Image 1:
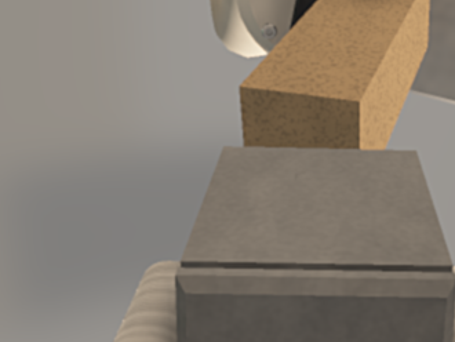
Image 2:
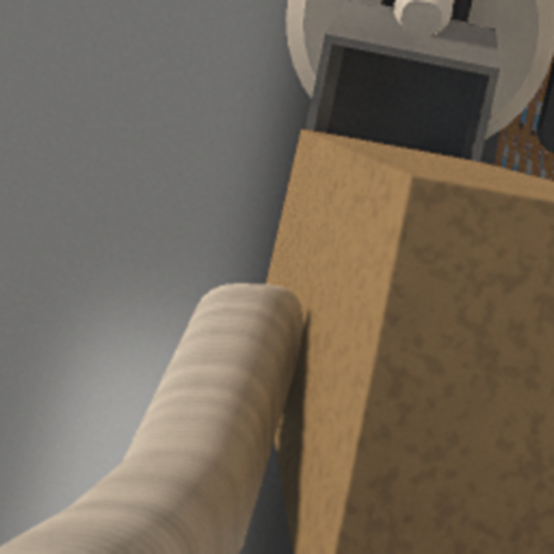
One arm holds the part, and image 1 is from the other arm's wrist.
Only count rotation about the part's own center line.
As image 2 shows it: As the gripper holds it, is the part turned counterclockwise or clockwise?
Clockwise
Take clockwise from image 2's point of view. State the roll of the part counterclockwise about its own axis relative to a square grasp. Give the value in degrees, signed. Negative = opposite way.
-9.3
